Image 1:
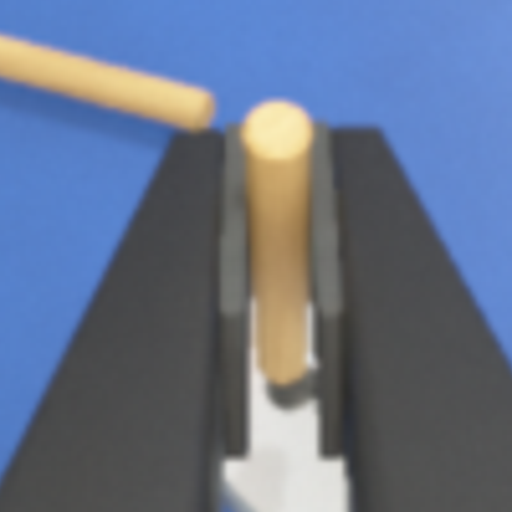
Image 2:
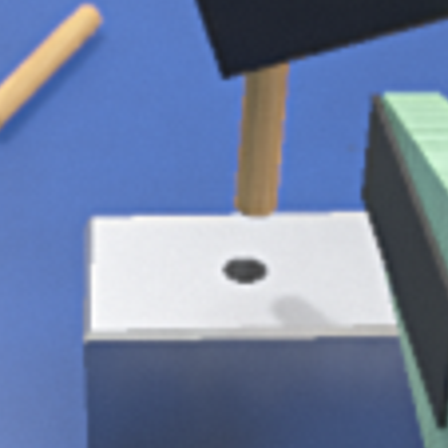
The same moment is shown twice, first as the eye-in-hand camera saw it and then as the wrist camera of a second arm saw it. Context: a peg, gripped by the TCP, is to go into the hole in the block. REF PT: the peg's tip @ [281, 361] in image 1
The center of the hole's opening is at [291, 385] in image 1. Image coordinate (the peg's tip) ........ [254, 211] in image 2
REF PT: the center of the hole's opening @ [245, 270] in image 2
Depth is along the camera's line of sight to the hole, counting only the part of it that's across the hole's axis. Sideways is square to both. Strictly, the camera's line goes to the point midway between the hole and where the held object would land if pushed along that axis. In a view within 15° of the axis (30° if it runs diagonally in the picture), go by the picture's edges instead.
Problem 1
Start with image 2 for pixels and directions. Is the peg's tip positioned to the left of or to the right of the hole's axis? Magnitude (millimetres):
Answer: right, 0.9 mm
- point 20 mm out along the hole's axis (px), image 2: [248, 100]
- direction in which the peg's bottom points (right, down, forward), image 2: [-0.04, 0.93, 0.37]
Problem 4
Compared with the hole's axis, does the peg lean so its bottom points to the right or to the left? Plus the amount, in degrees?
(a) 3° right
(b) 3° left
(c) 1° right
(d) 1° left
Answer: b
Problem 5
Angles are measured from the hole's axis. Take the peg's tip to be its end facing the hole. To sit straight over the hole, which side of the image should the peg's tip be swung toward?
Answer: Right
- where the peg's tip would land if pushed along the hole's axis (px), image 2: [253, 270]
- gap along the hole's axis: 7.3 mm
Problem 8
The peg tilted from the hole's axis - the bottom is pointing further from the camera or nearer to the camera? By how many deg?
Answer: nearer, 10°
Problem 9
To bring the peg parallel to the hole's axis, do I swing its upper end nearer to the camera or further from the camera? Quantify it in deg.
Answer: nearer, 10°
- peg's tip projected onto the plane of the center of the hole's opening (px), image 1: [297, 393]
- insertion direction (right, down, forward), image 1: [0.19, 0.45, 0.87]
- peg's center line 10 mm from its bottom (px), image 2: [262, 117]
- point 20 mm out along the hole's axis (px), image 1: [243, 290]
